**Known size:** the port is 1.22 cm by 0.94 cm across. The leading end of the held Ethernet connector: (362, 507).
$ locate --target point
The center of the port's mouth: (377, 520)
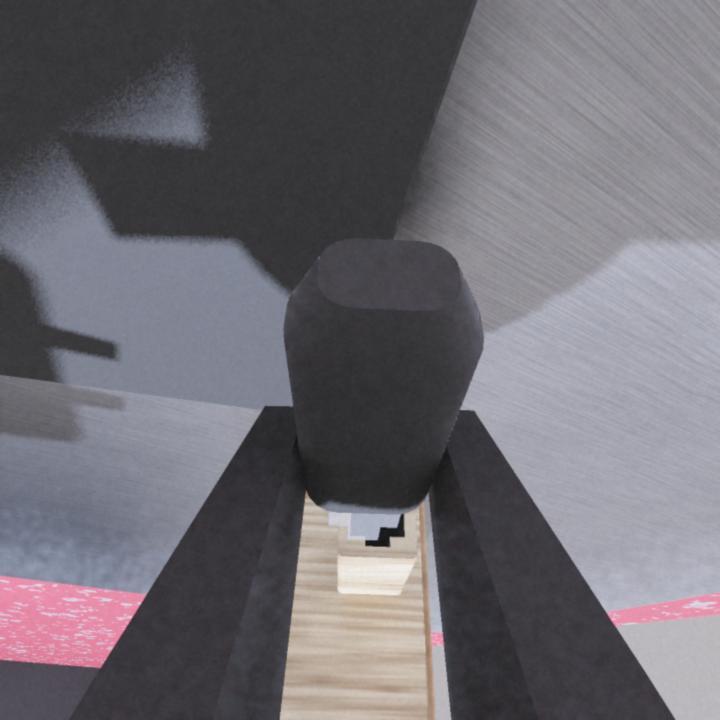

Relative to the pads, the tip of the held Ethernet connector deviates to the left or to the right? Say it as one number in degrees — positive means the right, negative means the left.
-1
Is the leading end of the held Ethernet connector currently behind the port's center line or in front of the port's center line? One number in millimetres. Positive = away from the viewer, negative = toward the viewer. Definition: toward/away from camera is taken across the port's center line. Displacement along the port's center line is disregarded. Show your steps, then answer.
Tip at (362, 507), port at (377, 520)
Gap along the axis ≈ 26.9 mm
Pushed straight in, it lands at (358, 552)
Its miss has a component of 34.5 px toward the viewer
Scale that way ≈ 4.54 px/mm
Offset = 34.5 / 4.54 = 7.6 mm
Answer: -7.6
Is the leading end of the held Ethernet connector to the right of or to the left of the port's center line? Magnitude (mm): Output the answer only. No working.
3.2 mm left
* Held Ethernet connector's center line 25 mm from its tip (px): (370, 440)
